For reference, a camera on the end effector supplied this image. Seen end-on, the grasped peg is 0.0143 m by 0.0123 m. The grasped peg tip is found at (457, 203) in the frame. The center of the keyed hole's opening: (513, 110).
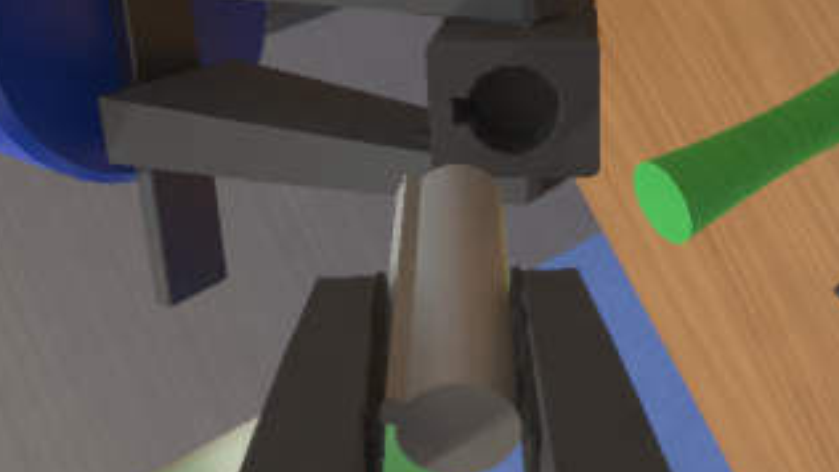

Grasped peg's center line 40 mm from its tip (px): (458, 421)
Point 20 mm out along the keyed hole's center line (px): (502, 161)
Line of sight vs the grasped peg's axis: 32 deg
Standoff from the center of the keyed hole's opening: 9 mm
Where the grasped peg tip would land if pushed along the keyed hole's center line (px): (464, 179)
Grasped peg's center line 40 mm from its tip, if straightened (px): (407, 369)
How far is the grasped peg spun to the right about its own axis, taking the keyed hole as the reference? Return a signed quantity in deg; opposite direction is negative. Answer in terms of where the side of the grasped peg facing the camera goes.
26
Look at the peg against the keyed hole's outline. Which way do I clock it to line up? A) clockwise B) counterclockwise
B
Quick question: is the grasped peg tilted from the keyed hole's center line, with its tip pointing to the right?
No
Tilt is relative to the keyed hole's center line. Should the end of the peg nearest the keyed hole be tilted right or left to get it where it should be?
right
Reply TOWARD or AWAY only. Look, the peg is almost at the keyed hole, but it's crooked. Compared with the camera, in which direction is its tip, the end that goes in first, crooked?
TOWARD
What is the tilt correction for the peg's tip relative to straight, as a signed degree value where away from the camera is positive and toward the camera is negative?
+7°
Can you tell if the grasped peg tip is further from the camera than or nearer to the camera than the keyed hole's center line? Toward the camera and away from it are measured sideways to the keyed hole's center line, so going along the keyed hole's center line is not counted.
Further
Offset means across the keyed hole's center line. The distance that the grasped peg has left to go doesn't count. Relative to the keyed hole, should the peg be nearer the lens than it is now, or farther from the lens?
Nearer
